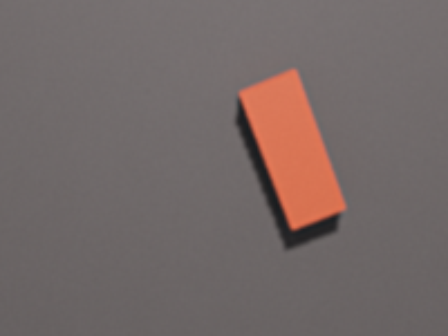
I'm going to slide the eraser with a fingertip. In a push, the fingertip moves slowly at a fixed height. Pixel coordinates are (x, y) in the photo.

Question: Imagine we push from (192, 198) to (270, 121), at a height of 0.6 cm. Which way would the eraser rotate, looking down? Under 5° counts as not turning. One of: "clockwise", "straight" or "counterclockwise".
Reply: clockwise
